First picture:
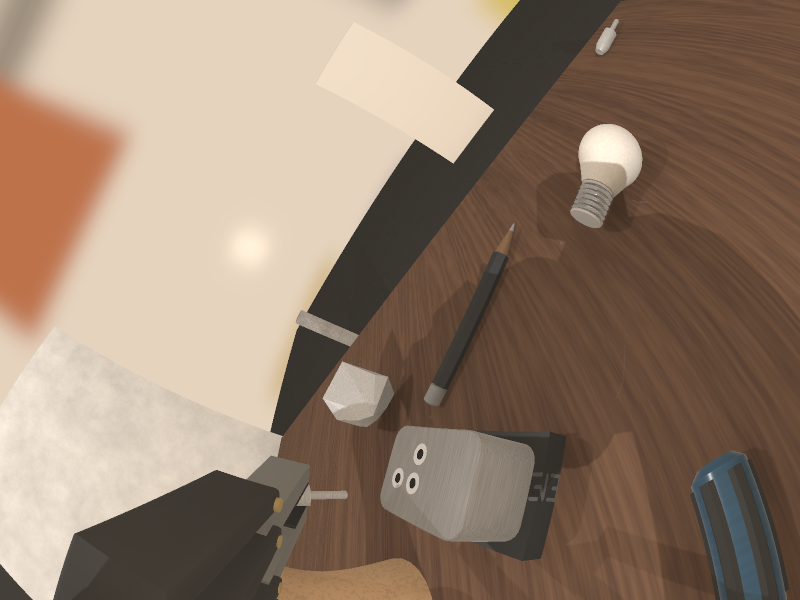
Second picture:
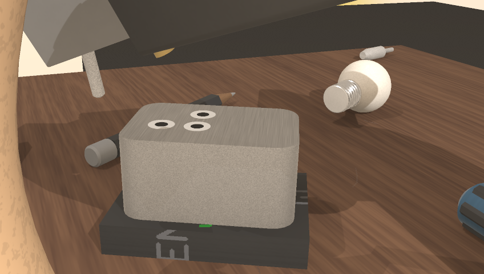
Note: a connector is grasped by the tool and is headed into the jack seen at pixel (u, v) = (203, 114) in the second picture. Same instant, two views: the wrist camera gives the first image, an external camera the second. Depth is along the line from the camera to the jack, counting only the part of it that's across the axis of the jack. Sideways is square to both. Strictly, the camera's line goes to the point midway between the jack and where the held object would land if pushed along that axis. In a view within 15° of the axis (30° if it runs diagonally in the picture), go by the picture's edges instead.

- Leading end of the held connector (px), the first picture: x=347, y=494
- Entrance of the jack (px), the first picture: x=420, y=454
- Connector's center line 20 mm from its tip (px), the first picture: x=304, y=495
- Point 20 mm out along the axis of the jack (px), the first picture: x=378, y=443
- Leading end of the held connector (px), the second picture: x=99, y=95
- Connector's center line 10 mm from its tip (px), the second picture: x=91, y=68
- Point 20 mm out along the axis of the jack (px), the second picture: x=202, y=62
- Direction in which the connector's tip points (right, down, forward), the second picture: [0.07, 0.80, 0.59]
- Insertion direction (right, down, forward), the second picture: [-0.02, 0.93, 0.37]
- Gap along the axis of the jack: 14 mm
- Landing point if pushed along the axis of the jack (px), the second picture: x=102, y=137
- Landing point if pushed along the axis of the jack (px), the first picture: x=374, y=500
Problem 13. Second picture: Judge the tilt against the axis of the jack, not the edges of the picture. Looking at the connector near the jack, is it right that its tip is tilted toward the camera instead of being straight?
No
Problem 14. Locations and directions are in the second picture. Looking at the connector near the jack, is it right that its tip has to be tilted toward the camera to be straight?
Yes
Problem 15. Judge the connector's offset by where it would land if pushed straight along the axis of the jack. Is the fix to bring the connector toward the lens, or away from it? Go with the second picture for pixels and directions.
Away from the lens, 20 mm.
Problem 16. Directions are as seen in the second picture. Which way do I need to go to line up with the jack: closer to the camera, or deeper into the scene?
Deeper into the scene.
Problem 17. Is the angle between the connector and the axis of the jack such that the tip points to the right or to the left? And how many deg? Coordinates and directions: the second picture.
Right, 7.5 degrees
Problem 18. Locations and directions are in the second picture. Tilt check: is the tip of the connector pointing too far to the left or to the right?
right
